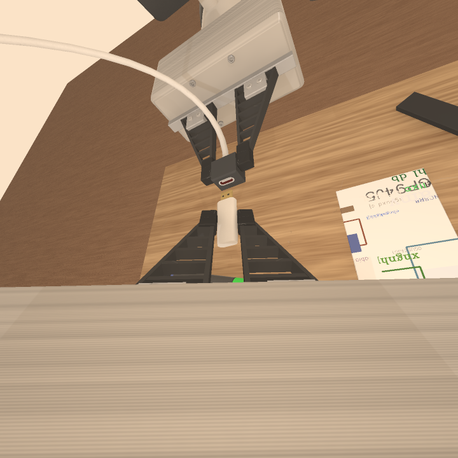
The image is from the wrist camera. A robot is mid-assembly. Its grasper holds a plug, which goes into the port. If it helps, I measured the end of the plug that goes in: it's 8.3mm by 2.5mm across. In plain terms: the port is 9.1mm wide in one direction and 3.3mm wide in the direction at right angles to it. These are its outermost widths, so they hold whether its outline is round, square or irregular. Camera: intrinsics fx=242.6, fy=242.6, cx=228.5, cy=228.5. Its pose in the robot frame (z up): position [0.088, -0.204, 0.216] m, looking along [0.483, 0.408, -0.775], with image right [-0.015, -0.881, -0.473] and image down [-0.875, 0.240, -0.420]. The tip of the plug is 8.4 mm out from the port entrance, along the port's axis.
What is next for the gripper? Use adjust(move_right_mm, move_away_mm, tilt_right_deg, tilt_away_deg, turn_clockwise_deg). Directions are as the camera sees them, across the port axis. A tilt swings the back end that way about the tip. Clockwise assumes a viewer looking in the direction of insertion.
adjust(0.0, 0.0, 0, 0, 0)
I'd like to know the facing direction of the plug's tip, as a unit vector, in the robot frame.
[1.00, 0.00, 0.00]
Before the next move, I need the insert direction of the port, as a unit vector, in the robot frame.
[1.00, 0.00, 0.00]
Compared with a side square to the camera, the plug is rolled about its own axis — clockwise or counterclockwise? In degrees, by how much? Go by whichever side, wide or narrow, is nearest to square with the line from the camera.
Can't tell exactly from this view: probably between 14° counterclockwise and 41° counterclockwise. A closer look or another angle would help.
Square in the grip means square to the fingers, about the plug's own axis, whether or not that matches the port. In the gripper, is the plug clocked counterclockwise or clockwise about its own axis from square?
Counterclockwise
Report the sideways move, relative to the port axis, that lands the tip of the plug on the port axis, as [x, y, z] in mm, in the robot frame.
[0.0, 0.0, 0.0]
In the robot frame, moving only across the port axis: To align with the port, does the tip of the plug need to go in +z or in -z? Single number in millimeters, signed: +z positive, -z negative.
0
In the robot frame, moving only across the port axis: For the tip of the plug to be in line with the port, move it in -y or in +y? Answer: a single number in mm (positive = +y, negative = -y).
0
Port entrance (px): (226, 181)
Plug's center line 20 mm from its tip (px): (227, 219)
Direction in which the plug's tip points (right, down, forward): [-0.02, -0.88, 0.48]
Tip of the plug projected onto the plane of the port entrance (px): (226, 181)
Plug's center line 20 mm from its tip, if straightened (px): (227, 219)
